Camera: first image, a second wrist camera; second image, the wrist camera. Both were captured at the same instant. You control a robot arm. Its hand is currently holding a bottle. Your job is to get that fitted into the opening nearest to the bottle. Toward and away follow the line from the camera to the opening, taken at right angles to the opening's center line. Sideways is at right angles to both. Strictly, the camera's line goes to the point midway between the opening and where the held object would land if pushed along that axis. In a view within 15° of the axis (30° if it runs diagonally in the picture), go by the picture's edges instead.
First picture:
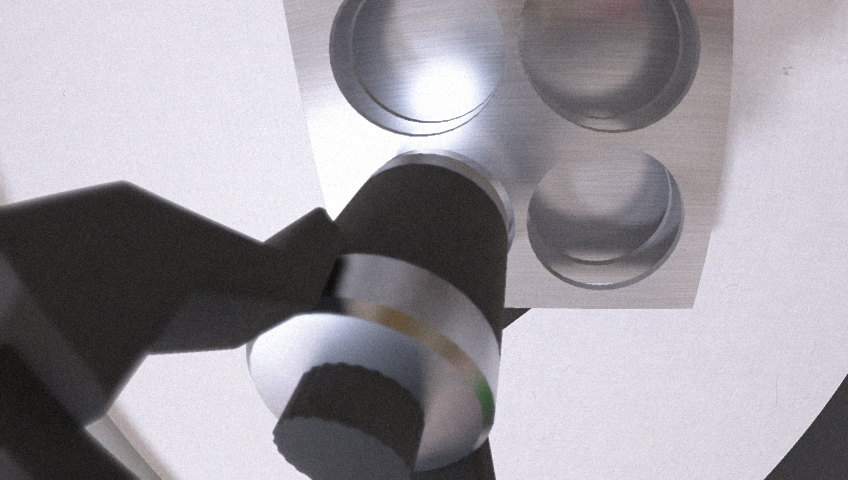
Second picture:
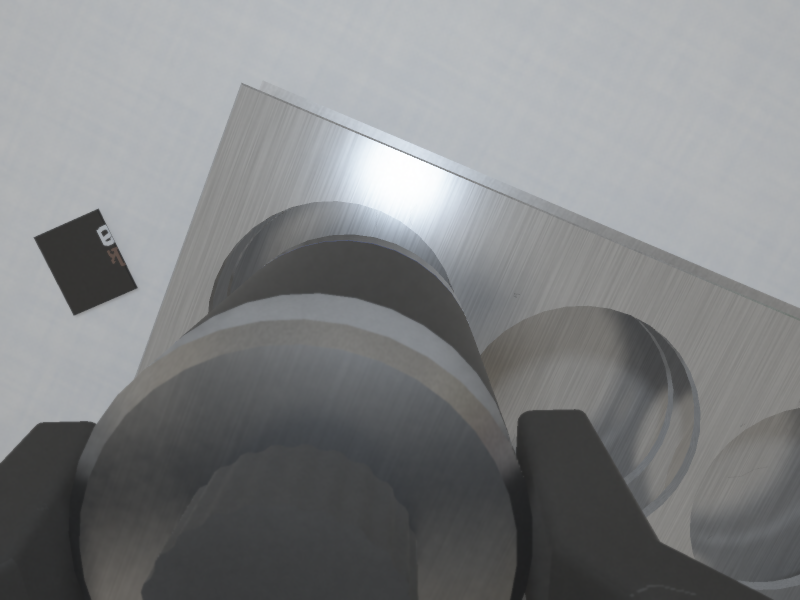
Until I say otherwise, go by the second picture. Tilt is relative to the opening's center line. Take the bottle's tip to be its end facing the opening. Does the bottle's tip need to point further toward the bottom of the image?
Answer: Yes

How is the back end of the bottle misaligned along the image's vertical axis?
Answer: Tilted down

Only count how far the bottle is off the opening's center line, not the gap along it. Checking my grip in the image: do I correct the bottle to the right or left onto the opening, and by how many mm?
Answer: Left, 4.4 mm

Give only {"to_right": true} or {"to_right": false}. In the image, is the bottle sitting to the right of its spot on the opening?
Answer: {"to_right": true}

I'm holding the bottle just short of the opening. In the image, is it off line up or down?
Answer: down
